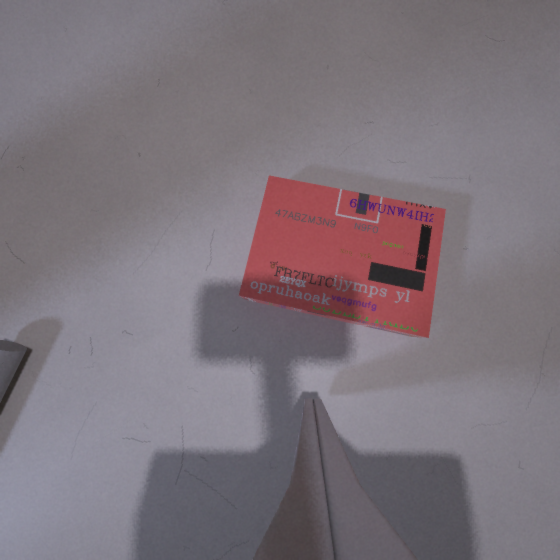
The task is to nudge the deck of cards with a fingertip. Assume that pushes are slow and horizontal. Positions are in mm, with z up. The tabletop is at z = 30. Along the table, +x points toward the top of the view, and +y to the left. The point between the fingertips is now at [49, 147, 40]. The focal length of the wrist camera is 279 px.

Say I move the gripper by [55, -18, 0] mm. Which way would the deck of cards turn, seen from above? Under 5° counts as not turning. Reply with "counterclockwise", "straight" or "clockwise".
counterclockwise
